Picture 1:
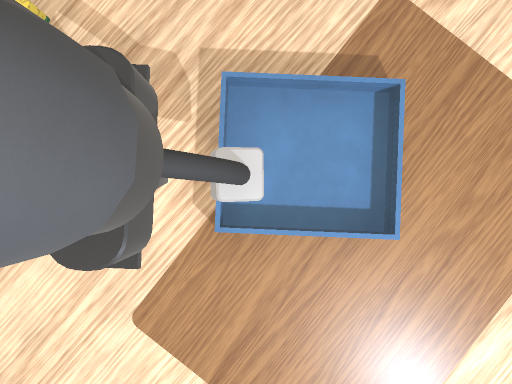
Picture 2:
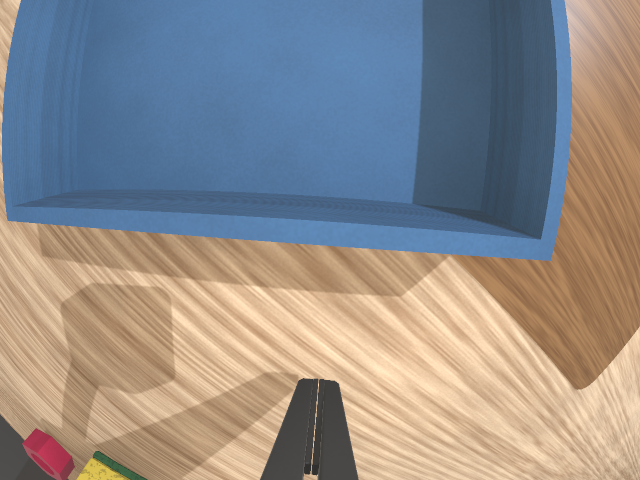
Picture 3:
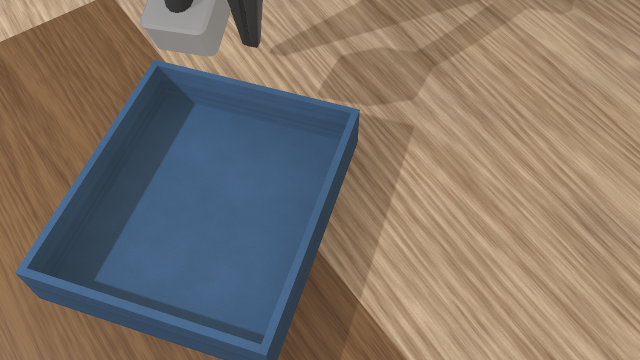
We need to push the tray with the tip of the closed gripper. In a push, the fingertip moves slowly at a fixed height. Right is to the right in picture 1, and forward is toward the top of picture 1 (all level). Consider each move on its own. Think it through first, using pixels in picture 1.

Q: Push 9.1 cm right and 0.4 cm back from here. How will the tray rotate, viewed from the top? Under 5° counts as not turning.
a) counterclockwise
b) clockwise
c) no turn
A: Center of mass: (307, 158)
Path: (165, 176) to (273, 180)
Looking along the push, its line passes 2.1 cm right of the center of mass.
Pushing on the right turns it counterclockwise.
Answer: a

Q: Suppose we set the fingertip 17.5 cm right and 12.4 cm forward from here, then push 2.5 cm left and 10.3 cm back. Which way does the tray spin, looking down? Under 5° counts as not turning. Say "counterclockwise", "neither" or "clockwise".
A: Center of mass: (307, 158)
Path: (372, 29) to (343, 151)
Looking along the push, its line passes 2.8 cm left of the center of mass.
Pushing on the left turns it clockwise.
Answer: clockwise

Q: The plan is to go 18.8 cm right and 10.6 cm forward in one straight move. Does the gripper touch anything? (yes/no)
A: Path of the gripper's tip: (165, 176) to (388, 50)
Height above the table: 1.5 cm to 1.5 cm
After 4.9 cm, a finger hits the tray at (219, 143).
Answer: yes

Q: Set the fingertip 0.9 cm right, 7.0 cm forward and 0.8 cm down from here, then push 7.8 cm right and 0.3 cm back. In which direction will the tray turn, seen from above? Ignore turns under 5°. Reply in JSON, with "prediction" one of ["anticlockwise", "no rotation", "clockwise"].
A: Center of mass: (307, 158)
Path: (178, 95) to (268, 99)
Looking along the push, its line passes 5.0 cm left of the center of mass.
Pushing on the left turns it clockwise.
Answer: {"prediction": "clockwise"}

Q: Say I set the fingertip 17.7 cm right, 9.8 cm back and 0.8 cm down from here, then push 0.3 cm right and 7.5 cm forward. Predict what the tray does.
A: Center of mass: (307, 158)
Path: (373, 290) to (376, 203)
Looking along the push, its line passes 6.2 cm right of the center of mass.
Pushing on the right turns it counterclockwise.
Answer: It slides, and turns counterclockwise by about 15° (seen from above).

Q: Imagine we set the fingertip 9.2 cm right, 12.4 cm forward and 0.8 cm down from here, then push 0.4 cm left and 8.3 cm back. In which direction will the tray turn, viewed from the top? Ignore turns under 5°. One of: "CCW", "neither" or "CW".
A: Center of mass: (307, 158)
Path: (273, 33) to (269, 129)
Looking along the push, its line passes 3.3 cm right of the center of mass.
Pushing on the right turns it counterclockwise.
Answer: CCW

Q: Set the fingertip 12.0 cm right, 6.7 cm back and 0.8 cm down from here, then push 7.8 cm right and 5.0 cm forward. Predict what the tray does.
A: Center of mass: (307, 158)
Path: (307, 254) to (397, 196)
Looking along the push, its line passes 7.0 cm right of the center of mass.
Pushing on the right turns it counterclockwise.
Answer: It slides, and turns counterclockwise by about 20° (seen from above).

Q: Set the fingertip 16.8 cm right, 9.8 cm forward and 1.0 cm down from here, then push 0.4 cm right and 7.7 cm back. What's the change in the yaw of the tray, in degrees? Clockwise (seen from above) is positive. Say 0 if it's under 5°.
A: Center of mass: (307, 158)
Path: (362, 64) to (367, 153)
Looking along the push, its line passes 5.3 cm left of the center of mass.
Pushing on the left turns it clockwise.
Answer: 28
